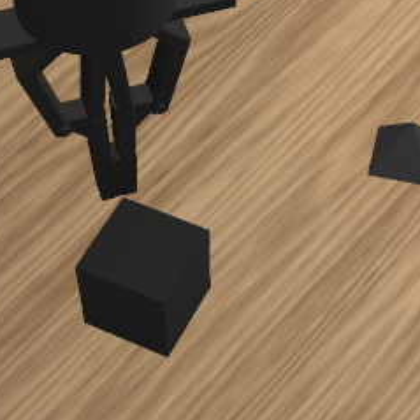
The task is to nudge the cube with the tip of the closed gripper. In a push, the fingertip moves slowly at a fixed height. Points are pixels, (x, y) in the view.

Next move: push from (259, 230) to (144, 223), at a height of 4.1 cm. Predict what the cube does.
It slides, and turns counterclockwise by about 35° (seen from above).

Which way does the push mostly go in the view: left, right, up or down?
left
